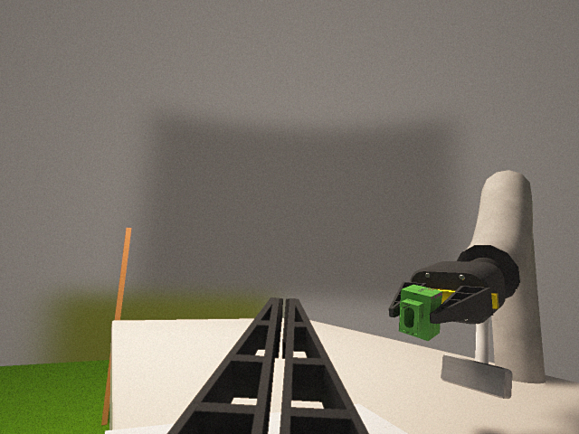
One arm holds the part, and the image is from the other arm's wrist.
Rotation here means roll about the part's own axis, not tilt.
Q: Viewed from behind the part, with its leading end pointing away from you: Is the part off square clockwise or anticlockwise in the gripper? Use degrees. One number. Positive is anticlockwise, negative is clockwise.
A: 9
